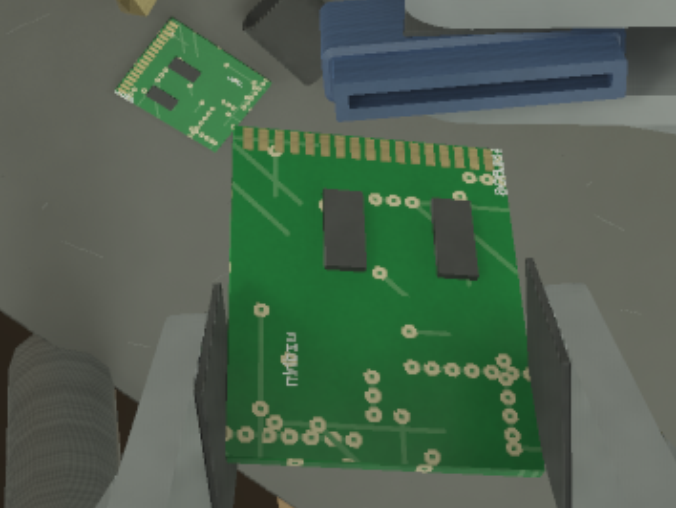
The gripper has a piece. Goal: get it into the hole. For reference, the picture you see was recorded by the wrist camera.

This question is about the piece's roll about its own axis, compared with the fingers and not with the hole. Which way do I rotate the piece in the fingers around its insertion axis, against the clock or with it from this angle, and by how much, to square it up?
Against the clock, 14°
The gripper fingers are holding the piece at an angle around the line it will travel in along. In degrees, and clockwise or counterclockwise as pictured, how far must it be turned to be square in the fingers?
14 degrees, counterclockwise
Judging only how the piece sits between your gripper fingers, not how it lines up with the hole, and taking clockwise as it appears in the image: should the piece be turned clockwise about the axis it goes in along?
No
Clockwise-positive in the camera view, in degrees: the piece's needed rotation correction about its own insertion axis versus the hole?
-14°
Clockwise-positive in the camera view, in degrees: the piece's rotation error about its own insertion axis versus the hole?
14°
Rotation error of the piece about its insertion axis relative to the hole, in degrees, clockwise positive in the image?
+14
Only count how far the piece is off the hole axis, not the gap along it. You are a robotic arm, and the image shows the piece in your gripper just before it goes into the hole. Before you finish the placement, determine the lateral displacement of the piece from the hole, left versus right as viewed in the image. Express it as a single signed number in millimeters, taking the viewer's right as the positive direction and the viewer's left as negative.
-15.9 mm
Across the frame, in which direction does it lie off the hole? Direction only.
left
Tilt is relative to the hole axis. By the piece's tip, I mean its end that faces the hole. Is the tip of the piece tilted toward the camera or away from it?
toward
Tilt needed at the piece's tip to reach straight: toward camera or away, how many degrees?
Away, 19°
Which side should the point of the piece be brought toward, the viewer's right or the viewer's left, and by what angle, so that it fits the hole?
The viewer's left, 3°
